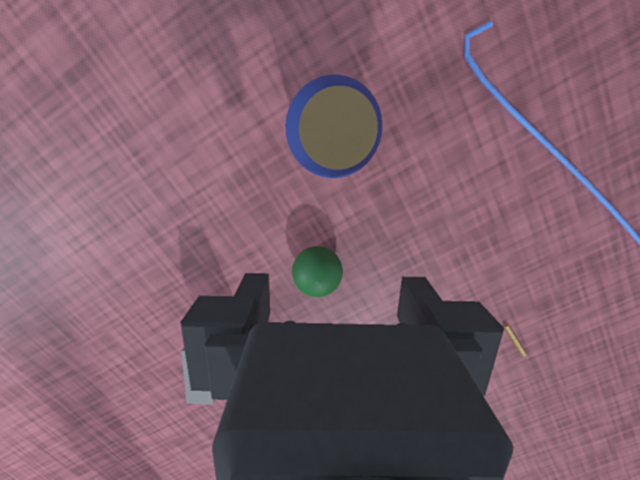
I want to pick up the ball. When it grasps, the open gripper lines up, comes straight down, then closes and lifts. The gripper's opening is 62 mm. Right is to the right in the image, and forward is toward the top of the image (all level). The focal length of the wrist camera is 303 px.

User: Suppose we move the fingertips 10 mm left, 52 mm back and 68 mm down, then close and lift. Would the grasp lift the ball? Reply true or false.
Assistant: false

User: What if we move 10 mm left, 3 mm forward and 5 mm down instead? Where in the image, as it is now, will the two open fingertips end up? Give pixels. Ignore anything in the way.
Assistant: (250, 282) and (377, 285)

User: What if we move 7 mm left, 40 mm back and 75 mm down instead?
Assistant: (278, 288) and (360, 290)

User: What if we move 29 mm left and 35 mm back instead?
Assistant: (218, 353) and (337, 355)

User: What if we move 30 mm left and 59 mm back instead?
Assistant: (220, 388) and (334, 390)

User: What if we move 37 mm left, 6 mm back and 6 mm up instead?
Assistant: (188, 312) and (321, 314)

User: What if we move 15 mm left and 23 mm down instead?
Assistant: (248, 272) and (361, 274)

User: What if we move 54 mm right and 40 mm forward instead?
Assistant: (390, 212) and (531, 215)

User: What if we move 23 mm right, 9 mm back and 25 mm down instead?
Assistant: (317, 284) and (426, 287)
